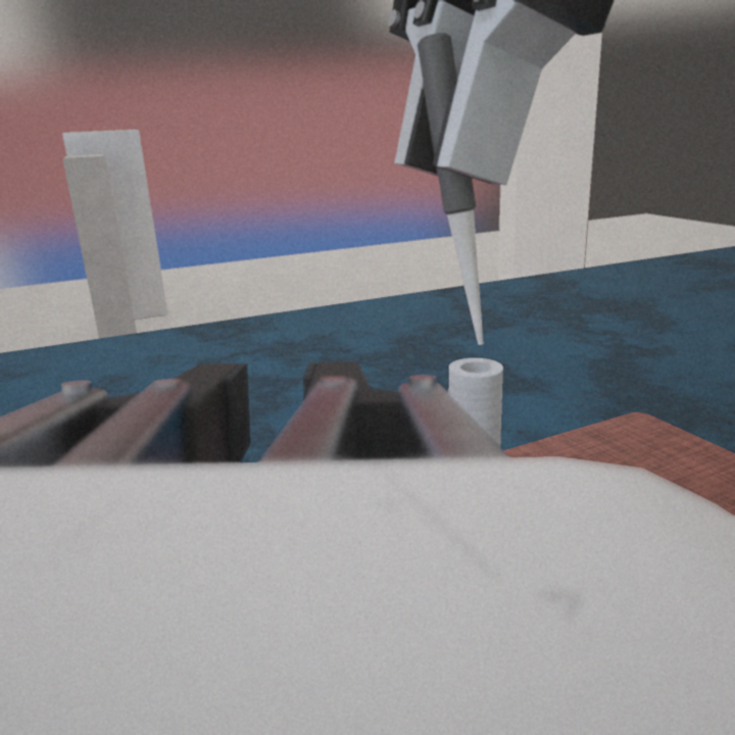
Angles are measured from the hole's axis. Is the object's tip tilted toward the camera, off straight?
Yes.

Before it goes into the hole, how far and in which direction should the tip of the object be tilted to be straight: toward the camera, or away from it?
6° away from the camera

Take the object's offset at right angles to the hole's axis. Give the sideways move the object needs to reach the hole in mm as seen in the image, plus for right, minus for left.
-1.4 mm

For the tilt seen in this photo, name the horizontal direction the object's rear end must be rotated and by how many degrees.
Right, 10°

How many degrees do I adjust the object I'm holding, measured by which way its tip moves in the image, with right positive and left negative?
-10°
